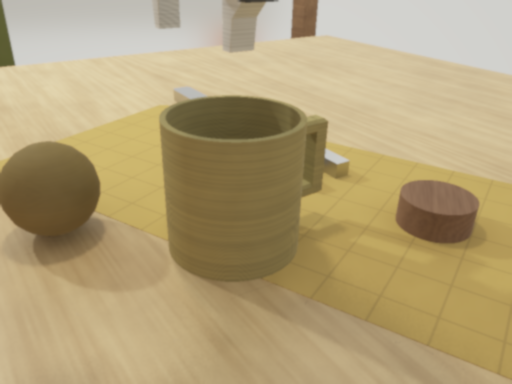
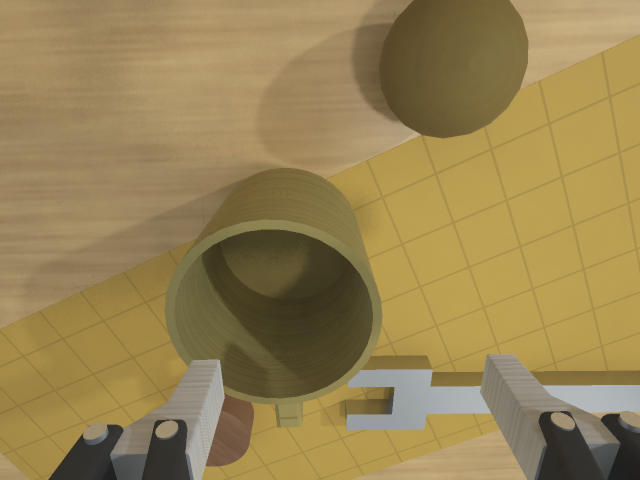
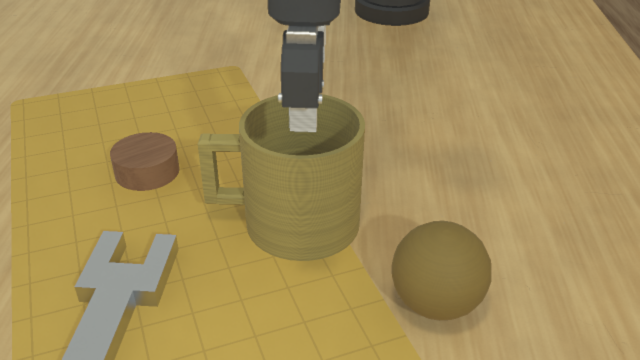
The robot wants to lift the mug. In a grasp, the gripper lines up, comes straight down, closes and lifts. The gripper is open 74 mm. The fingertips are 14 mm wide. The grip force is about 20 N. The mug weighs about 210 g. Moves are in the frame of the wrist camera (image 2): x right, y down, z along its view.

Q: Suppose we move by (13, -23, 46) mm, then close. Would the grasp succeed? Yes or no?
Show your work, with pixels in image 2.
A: Open fingertips: (282, 281) and (467, 278)
Their height above the table: 71 mm
Way in: clear.
The fingers overlap it by 13 mm from their tips.
Width at the pads: 6 mm
Once gripped, the pads press on it about 5° from head-on.
Weight: about 210 g
Center of mass: (284, 276), 40 mm horizontally from the middle of where it's gripped
The pads can hold that.
Answer: Yes
